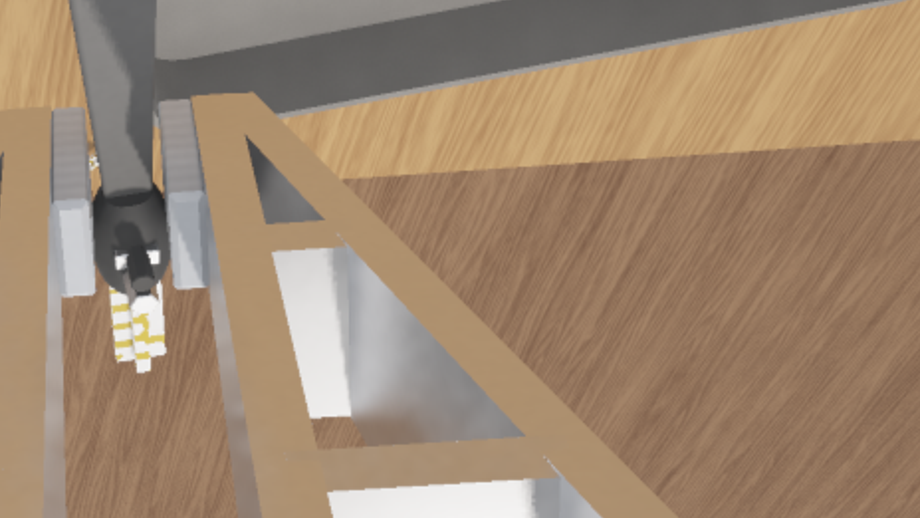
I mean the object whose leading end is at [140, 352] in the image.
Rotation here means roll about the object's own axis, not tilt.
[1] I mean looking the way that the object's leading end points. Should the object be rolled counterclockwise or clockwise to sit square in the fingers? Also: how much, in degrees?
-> Clockwise, 7°

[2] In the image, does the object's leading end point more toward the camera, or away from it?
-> Away
